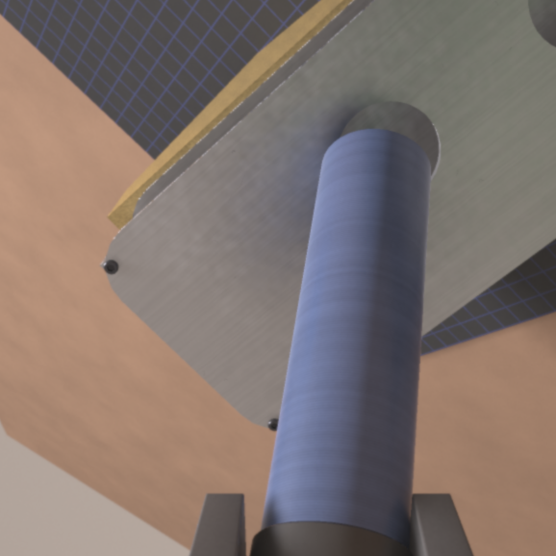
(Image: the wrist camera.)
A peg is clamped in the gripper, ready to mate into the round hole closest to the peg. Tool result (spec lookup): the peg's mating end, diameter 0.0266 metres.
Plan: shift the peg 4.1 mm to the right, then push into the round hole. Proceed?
No. Tilt the peg's back end 8 deg to the right and 30 deg toward the top of the picture, pivoting on its tip. Then make that move, and guide it straight in.
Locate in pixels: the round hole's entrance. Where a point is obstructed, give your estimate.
[388, 154]
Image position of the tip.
[376, 165]
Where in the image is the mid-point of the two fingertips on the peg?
[327, 540]
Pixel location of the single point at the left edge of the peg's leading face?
[330, 161]
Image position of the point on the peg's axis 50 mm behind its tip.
[357, 332]
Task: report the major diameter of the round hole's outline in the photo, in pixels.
106 px
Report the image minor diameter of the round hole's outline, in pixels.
101 px
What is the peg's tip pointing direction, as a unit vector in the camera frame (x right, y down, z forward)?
[0.13, -0.82, 0.55]
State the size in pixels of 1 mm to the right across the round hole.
3.9
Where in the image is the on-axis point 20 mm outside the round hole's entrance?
[397, 174]
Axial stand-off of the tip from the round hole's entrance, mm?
Hard to tell when looking along the axis: probably 0 to 22 mm. A side view would settle it.
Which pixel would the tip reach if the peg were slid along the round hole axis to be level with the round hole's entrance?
[372, 154]
